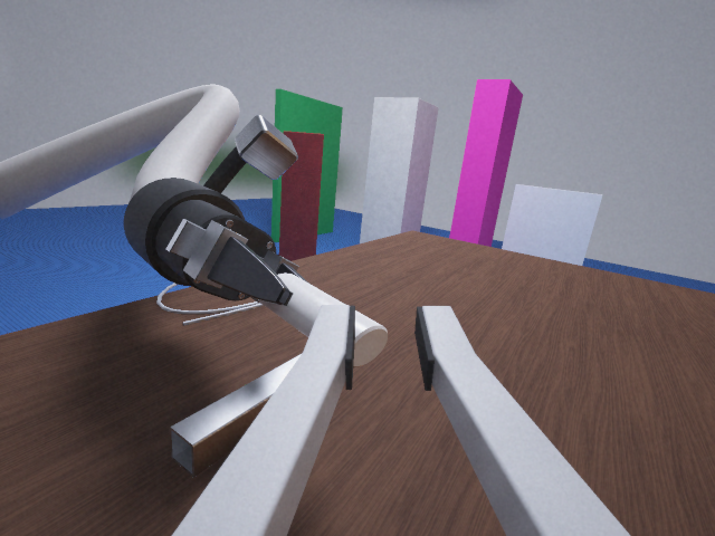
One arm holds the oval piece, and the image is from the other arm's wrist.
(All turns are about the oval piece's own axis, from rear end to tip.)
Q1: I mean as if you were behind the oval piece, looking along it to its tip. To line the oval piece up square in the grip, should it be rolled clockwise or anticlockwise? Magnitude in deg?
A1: 29.9° anticlockwise
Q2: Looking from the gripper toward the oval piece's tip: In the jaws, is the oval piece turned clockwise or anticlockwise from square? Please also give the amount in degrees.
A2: 29.9° clockwise
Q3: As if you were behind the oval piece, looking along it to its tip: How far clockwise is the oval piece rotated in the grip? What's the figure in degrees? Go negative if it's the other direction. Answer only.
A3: +29.9
